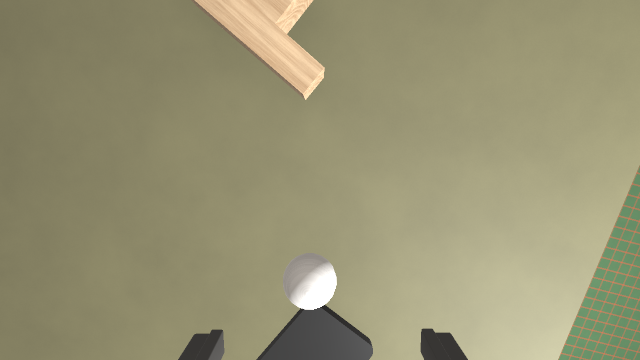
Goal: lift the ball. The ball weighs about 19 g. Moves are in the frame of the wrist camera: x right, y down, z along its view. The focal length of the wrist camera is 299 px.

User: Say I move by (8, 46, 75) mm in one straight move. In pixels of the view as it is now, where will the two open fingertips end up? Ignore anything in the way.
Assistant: (268, 348) and (396, 348)

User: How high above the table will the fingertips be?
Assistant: 34 mm

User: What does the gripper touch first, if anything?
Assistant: Nothing
